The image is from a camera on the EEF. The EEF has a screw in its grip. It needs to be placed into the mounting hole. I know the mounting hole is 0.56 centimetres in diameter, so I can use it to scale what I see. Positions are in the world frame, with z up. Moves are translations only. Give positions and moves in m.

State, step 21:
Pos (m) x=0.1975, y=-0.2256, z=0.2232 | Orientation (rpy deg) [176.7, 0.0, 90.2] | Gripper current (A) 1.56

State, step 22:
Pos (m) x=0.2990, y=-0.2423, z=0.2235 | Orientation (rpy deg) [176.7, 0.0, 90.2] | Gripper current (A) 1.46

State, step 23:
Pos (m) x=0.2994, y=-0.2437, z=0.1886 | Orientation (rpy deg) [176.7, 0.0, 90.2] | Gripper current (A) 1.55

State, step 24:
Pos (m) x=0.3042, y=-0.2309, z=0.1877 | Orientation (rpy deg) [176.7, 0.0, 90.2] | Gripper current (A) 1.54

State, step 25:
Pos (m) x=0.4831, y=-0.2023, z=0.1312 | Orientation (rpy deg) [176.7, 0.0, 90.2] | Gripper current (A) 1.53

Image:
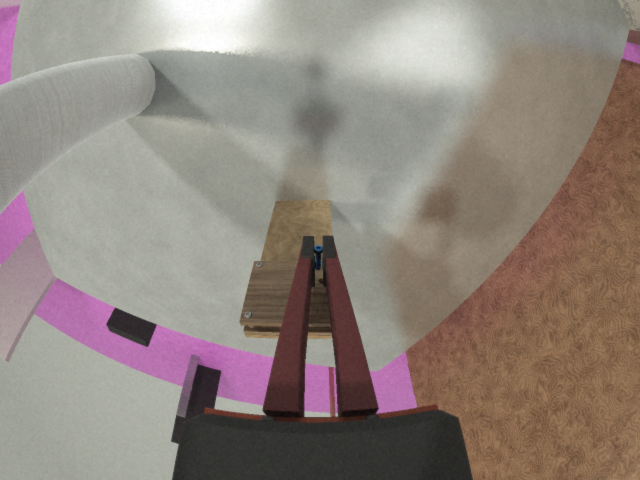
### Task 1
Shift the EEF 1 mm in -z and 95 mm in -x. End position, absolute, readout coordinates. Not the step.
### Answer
x=0.3881, y=-0.2023, z=0.1302
